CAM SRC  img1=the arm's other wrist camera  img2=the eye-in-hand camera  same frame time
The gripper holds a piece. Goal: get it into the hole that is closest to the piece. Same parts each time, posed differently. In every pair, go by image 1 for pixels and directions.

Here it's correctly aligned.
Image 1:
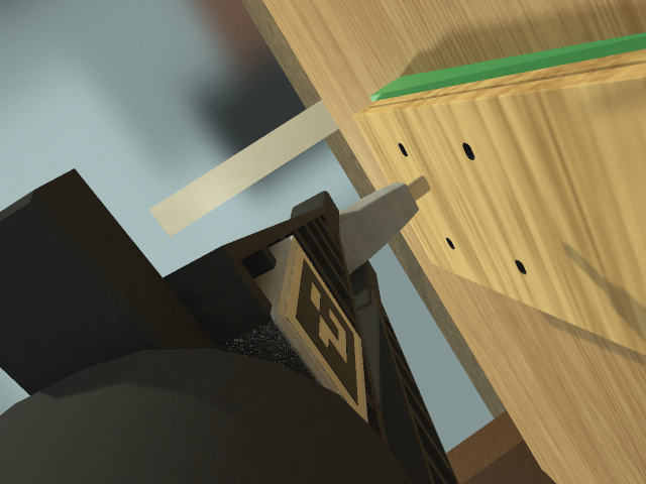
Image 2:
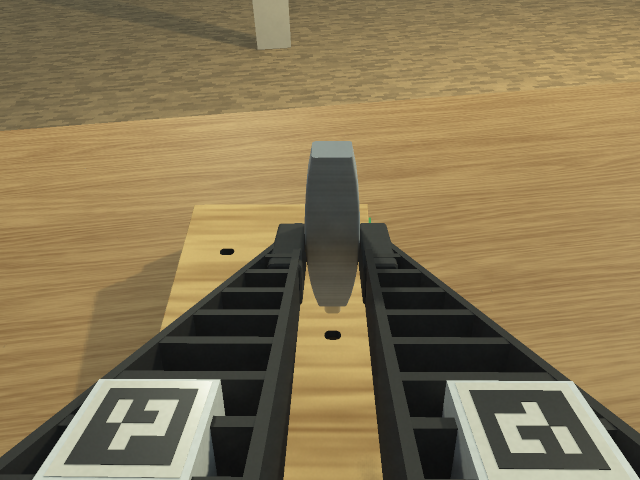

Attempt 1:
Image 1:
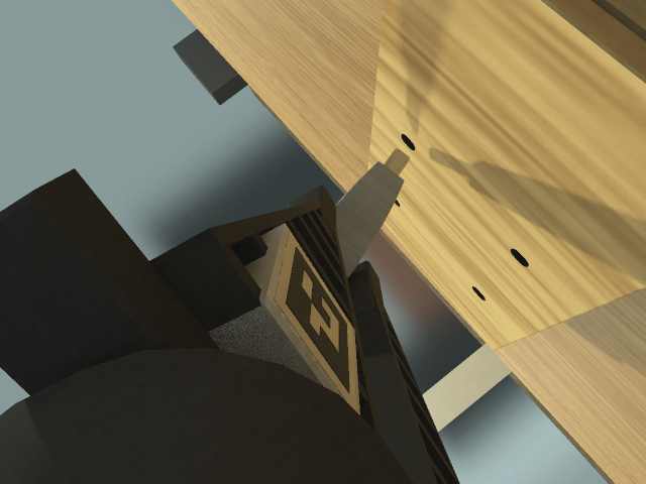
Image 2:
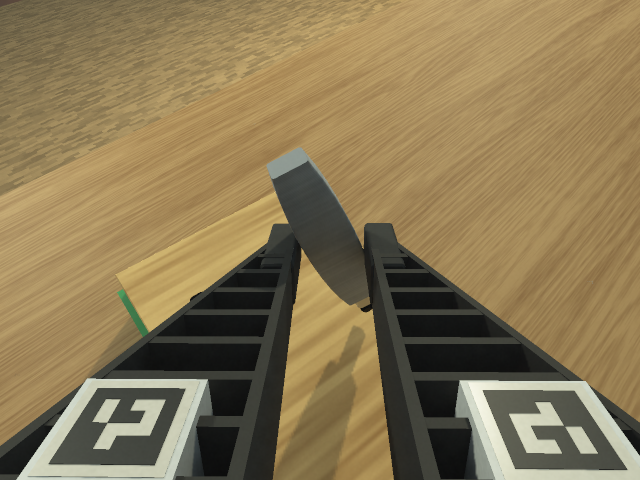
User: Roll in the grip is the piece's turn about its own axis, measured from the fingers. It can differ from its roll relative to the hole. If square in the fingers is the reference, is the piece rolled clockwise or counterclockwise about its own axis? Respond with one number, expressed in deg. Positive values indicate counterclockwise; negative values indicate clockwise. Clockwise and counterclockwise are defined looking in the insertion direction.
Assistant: 20

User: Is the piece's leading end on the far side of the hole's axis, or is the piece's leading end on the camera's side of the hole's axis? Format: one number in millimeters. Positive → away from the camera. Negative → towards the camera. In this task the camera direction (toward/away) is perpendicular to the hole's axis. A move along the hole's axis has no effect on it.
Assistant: -0.7

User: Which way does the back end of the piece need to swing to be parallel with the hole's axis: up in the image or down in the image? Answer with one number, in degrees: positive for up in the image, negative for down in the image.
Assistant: 18
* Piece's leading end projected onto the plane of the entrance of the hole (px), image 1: [412, 147]
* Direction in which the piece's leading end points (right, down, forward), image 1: [0.58, -0.81, 0.11]

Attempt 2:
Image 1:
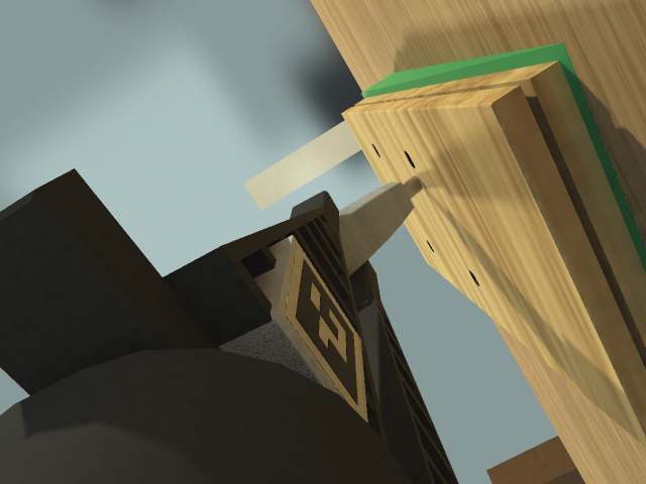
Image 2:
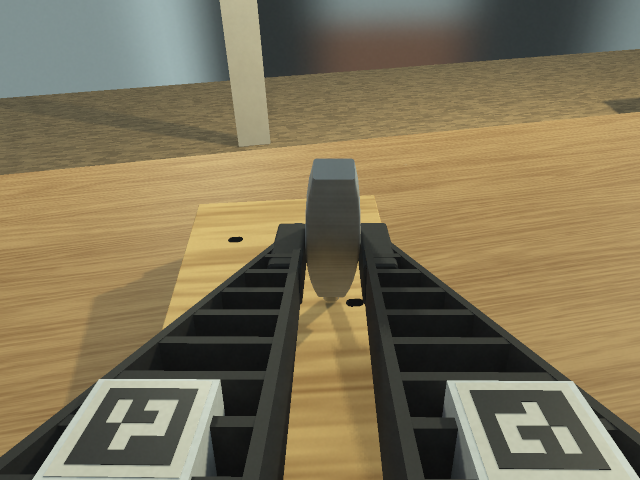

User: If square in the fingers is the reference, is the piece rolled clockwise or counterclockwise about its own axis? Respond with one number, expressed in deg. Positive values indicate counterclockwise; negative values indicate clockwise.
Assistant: 0

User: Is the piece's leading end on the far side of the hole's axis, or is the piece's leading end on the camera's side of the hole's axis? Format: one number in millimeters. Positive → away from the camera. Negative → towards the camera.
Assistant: 4.4

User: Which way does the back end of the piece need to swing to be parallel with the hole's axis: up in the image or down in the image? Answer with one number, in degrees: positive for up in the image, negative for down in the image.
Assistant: 5
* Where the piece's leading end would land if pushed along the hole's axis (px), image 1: [419, 181]
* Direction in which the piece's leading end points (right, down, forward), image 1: [0.74, -0.59, 0.32]

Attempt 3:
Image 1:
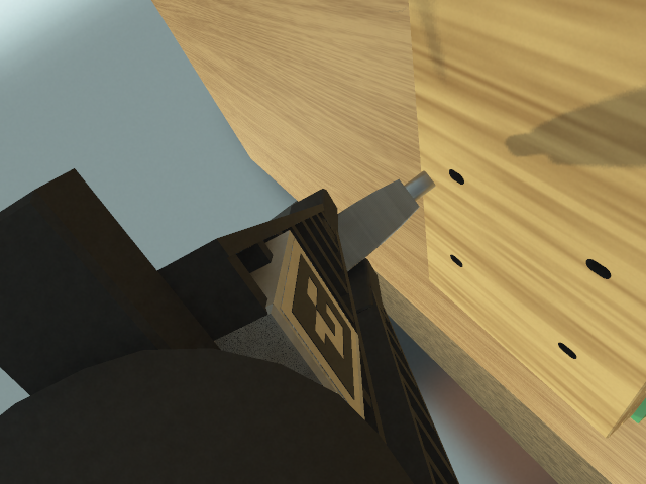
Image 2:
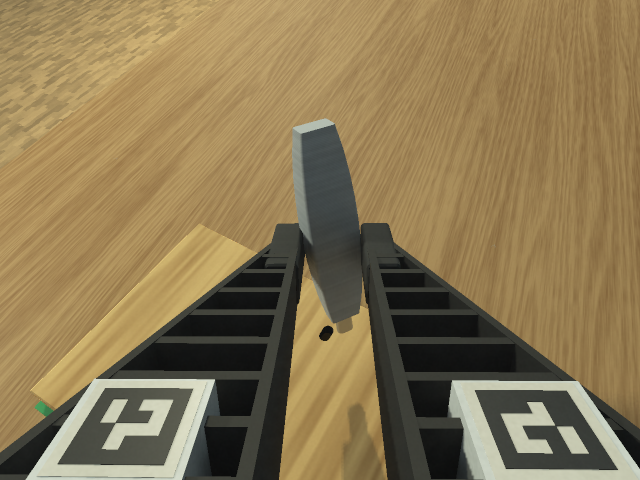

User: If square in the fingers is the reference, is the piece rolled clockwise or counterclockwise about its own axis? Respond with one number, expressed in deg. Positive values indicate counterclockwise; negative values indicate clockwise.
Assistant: 25

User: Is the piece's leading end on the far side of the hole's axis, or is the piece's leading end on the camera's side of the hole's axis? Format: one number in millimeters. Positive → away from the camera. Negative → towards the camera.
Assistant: -5.4

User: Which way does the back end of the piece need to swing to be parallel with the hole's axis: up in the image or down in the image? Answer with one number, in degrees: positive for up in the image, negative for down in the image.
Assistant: 3
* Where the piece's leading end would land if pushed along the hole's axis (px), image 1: [457, 160]
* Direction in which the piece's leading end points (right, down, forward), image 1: [0.79, -0.59, -0.14]
